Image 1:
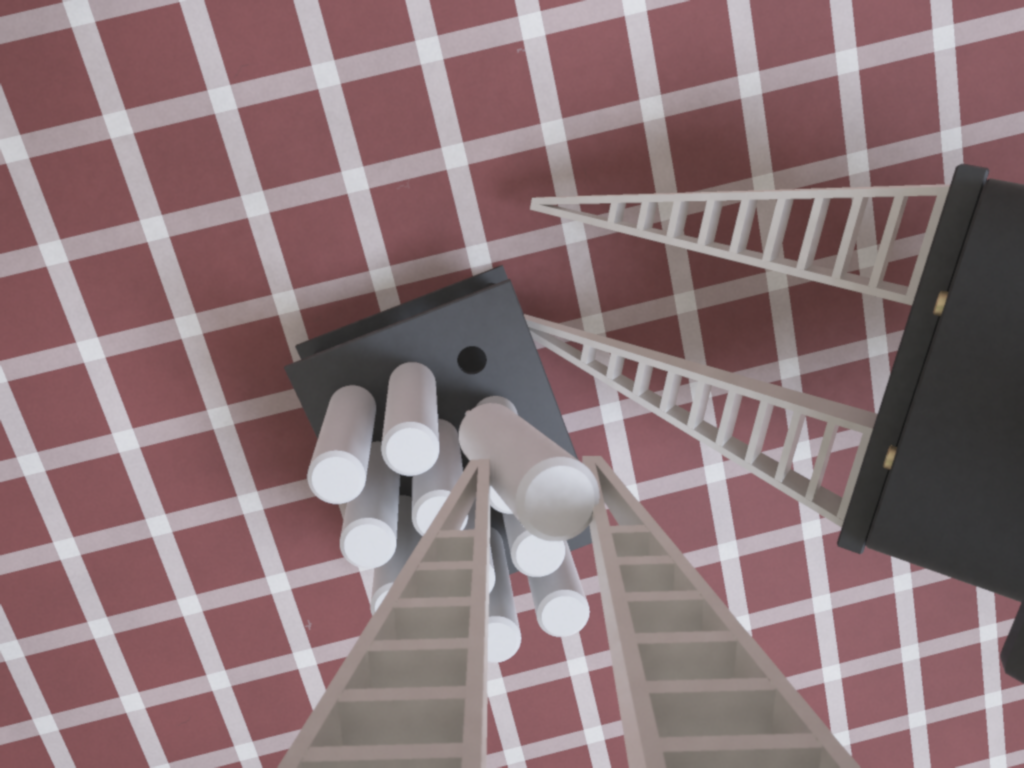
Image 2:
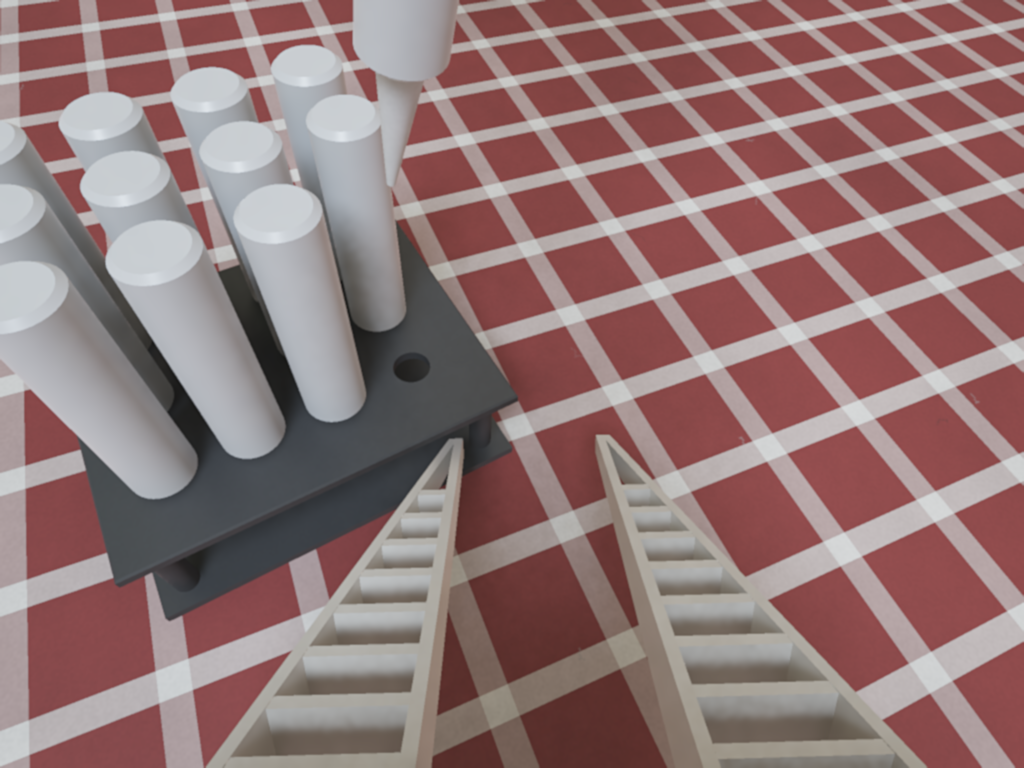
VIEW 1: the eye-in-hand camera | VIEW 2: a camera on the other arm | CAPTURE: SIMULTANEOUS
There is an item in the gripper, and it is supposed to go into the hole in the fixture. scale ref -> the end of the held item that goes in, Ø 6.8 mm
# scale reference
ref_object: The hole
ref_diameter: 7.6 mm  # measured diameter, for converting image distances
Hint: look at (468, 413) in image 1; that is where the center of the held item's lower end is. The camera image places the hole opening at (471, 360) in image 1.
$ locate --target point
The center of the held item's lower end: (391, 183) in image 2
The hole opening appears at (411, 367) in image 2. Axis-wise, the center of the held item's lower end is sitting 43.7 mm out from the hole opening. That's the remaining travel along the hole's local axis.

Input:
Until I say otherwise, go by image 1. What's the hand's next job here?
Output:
Swing the item's tail end 9° left and 7° away from the camera, pivoting on its leading end. Move the item 2.9 mm right and 0.9 mm away from the camera. Then push it straight in.
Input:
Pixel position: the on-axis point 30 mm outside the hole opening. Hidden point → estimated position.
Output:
(479, 395)
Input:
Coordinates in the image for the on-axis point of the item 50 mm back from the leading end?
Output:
(525, 468)
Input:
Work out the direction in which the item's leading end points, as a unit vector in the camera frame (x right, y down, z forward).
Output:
[-0.22, -0.14, 0.97]
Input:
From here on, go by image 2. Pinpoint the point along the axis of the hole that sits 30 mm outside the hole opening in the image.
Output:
(398, 262)
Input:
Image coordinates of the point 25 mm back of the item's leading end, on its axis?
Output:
(403, 29)
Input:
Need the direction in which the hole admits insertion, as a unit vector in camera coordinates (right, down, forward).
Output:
[-0.05, 0.56, 0.83]
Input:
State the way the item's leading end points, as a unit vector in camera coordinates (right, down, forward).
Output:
[-0.22, 0.46, 0.86]
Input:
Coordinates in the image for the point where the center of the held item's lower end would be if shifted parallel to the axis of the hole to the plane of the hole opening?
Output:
(412, 355)
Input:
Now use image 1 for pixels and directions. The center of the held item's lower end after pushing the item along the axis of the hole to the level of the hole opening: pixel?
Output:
(460, 359)
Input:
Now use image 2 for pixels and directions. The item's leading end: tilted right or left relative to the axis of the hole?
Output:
left
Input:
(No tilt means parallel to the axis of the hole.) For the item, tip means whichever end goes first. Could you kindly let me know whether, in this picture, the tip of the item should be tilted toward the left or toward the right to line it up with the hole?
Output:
The tip should be tilted toward the right.
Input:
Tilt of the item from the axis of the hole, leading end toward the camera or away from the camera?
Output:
away
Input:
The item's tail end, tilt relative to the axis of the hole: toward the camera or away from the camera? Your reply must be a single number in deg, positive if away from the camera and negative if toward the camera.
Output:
-8
